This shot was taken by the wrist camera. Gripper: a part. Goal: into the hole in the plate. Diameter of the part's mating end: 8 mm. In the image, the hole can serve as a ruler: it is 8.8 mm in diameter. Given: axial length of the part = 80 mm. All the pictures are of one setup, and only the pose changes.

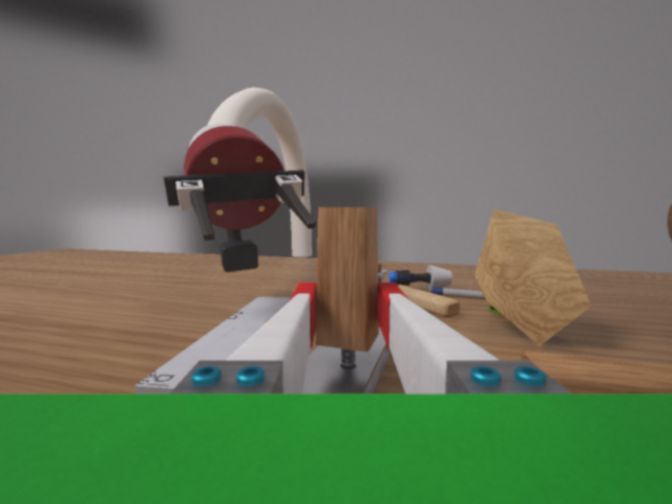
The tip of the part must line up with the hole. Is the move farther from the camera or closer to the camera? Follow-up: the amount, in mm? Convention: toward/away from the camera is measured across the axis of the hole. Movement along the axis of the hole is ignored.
0.0 mm

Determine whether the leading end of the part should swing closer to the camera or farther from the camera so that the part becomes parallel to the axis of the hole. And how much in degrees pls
0°

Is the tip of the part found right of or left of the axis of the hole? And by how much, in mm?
0.0 mm

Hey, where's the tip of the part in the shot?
(348, 361)

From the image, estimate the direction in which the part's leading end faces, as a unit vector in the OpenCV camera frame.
[0.00, 0.99, 0.12]

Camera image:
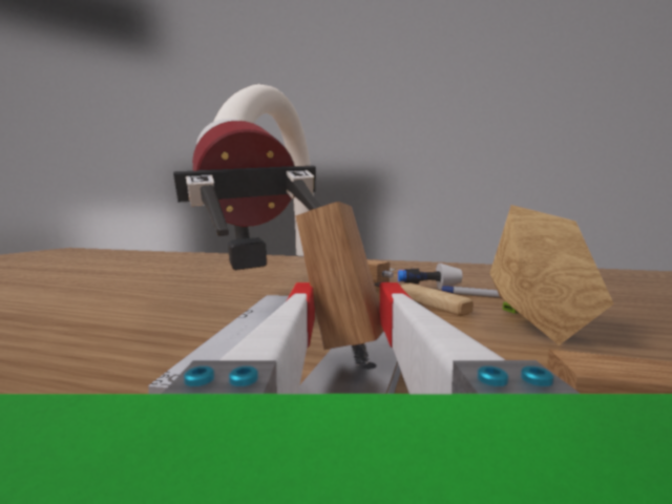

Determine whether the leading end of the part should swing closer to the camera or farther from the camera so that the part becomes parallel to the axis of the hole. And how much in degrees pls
farther, 9°

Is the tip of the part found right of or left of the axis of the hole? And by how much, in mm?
left, 2.7 mm

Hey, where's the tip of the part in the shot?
(362, 362)

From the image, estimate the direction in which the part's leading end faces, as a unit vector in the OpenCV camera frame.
[0.25, 0.97, -0.06]

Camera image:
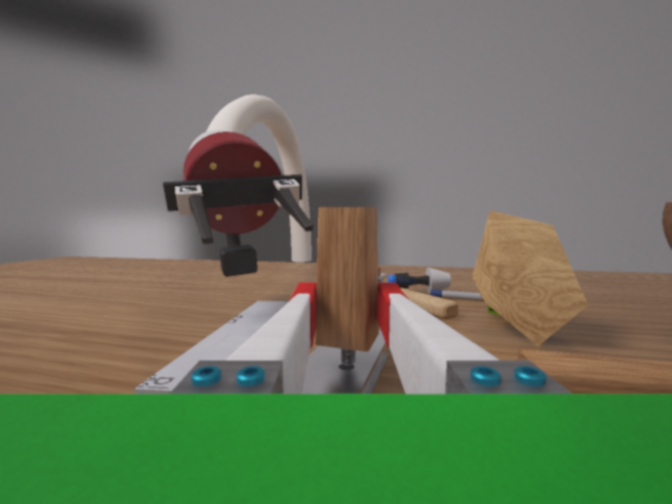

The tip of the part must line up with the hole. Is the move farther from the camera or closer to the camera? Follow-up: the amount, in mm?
farther, 1.1 mm

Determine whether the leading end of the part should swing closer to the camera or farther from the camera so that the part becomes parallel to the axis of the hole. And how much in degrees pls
closer, 1°

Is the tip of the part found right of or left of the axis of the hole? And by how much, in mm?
right, 1.0 mm

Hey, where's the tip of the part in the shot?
(348, 361)

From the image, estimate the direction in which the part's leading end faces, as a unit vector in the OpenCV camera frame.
[0.00, 0.99, 0.12]

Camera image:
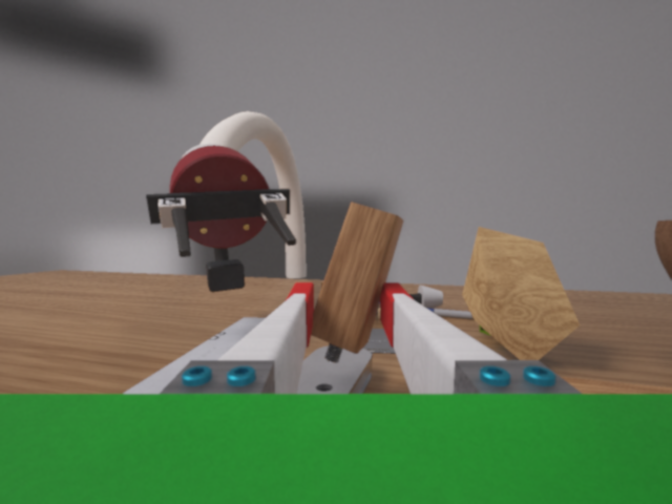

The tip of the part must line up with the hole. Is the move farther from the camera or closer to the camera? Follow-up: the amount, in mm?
closer, 7.0 mm

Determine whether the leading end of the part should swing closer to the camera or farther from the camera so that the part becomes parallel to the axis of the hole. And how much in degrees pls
closer, 2°

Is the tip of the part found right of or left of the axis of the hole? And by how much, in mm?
right, 3.6 mm

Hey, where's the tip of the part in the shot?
(331, 360)

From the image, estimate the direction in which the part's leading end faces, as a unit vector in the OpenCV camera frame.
[-0.30, 0.95, 0.08]

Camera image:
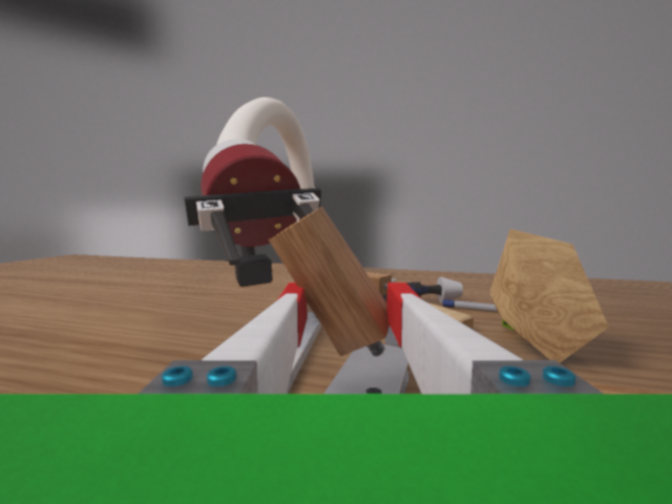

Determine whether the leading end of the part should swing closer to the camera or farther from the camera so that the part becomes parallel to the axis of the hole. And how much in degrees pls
closer, 7°

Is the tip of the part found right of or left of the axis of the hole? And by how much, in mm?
right, 2.6 mm

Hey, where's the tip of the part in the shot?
(379, 352)

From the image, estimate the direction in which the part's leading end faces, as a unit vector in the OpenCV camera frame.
[0.53, 0.84, 0.14]

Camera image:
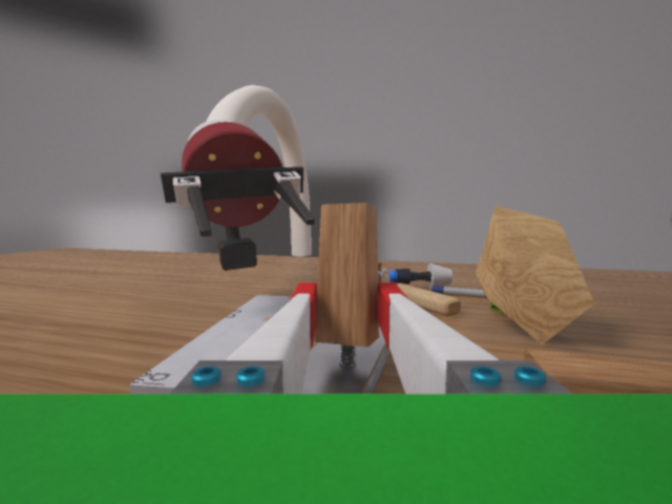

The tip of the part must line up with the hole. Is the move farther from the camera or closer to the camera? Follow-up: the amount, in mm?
farther, 2.0 mm

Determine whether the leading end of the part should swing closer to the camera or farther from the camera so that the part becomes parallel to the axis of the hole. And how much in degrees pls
farther, 10°

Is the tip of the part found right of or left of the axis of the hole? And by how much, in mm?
right, 0.1 mm

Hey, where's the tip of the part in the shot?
(347, 364)

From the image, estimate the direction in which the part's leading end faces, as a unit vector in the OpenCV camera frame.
[-0.02, 1.00, -0.05]
